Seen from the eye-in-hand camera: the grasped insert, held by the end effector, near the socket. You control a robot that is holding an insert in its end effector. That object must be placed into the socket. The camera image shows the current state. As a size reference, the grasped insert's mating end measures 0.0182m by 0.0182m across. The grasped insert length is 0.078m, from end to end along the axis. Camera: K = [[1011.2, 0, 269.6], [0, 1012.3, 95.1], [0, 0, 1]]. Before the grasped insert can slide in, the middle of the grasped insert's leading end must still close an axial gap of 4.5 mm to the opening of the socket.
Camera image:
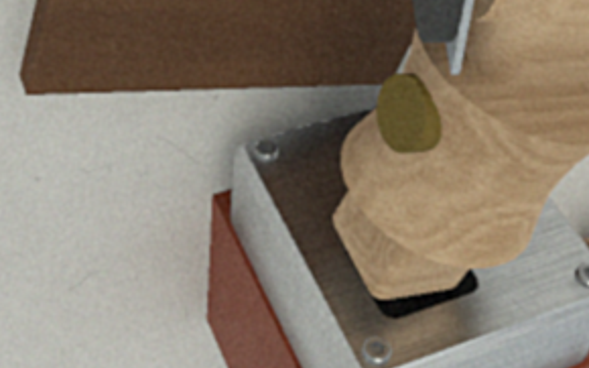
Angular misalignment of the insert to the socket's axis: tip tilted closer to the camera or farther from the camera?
Closer

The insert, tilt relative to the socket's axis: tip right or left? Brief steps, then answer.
Tip at (392, 252)
50 mm back along its center line: (542, 37)
If it were straight, that would be at (449, 35)
The difference has a component of 91.9 px right
At about 7.32 px/mm, that's 91.9 / 7.32 = 12.6 mm
Its back end leans asin(12.6 / 50) = 15° that way, so its tip points left
Answer: Left

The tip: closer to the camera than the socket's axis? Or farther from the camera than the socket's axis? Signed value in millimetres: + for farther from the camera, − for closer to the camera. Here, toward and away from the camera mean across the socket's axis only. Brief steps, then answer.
Tip at (392, 252), socket at (409, 261)
Gap along the axis ≈ 4.5 mm
Pushed straight in, it lands at (388, 267)
Its miss has a component of 11.3 px closer to the camera
Scale that way ≈ 4.58 px/mm
Offset = 11.3 / 4.58 = 2.5 mm
Answer: -2.5
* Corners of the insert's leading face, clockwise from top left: (330, 217), (409, 208), (455, 287), (374, 300)
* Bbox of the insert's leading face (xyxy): [330, 208, 455, 300]
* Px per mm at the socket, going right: 5.8
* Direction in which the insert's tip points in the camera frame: [-0.35, 0.70, 0.62]
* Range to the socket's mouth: 18.2 cm
